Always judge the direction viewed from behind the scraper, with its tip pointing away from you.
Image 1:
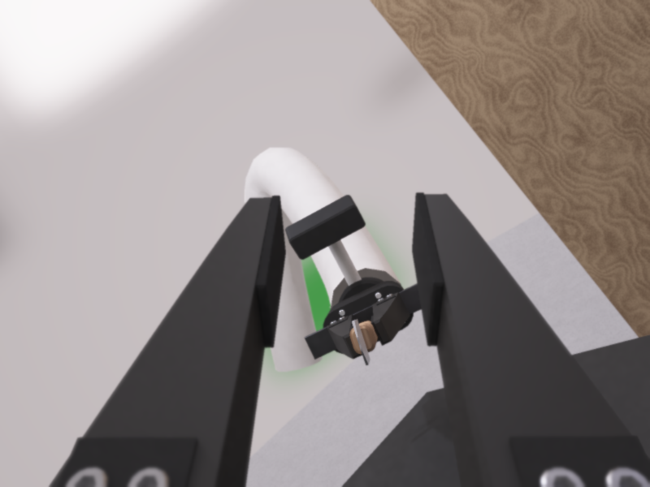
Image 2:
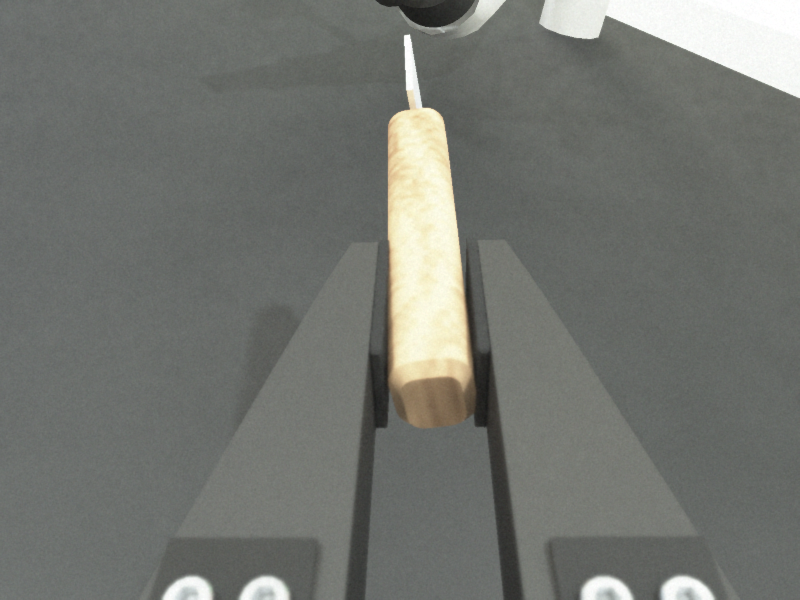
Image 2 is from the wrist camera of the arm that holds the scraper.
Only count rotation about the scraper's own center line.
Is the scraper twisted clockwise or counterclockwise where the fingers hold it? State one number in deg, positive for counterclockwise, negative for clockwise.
7.6
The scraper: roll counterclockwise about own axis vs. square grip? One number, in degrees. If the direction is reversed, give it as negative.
7.6
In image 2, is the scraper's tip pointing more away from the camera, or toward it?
Away
